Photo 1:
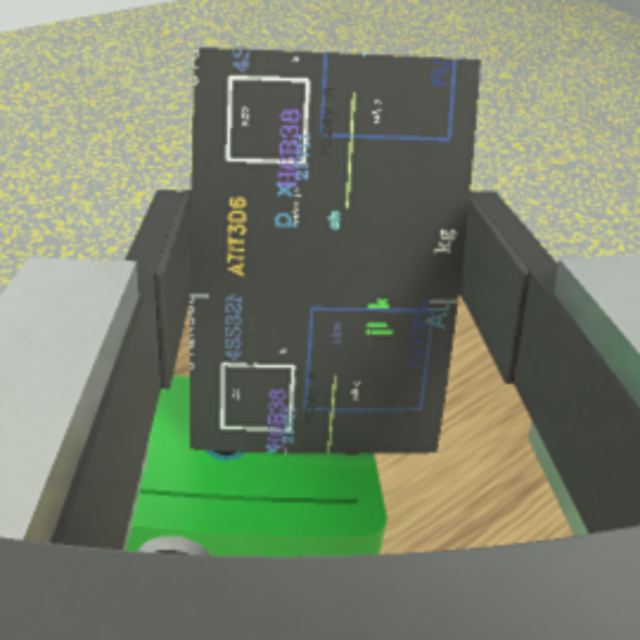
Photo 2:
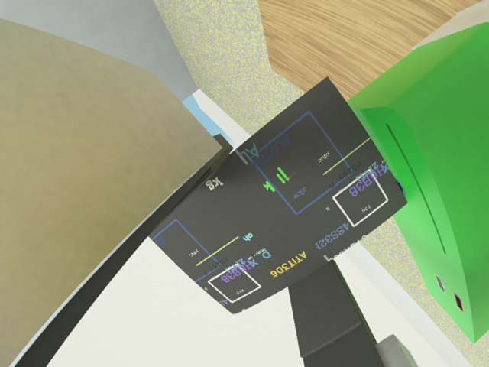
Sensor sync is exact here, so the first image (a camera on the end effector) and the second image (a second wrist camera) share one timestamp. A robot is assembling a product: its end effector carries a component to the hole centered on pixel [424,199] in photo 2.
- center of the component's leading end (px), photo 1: (314, 453)
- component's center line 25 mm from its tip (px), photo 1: (322, 353)
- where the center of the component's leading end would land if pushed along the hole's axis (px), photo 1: (314, 456)
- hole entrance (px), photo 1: (222, 497)
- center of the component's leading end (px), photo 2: (374, 144)
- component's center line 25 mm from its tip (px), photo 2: (316, 189)

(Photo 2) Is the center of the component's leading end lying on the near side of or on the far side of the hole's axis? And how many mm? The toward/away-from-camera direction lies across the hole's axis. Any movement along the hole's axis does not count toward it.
3.5 mm to the far side

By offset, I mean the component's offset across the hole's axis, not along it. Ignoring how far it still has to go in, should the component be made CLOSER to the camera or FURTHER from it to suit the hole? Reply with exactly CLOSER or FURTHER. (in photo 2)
CLOSER
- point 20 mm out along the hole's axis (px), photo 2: (376, 240)
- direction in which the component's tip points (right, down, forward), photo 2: [0.77, -0.60, -0.22]

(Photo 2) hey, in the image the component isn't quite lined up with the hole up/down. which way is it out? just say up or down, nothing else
up

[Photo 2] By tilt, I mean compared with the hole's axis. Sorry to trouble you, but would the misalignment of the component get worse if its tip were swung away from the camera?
No

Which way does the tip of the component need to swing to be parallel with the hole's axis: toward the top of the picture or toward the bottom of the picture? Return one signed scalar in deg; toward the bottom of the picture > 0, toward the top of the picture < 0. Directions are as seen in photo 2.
-1
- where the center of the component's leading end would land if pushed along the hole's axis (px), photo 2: (376, 142)
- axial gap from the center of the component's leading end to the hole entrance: 0.7 mm
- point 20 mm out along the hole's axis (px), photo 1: (225, 419)

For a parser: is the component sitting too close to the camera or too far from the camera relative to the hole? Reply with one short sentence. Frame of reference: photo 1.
It is too far from the camera.

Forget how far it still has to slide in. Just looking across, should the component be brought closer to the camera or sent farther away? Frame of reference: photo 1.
closer
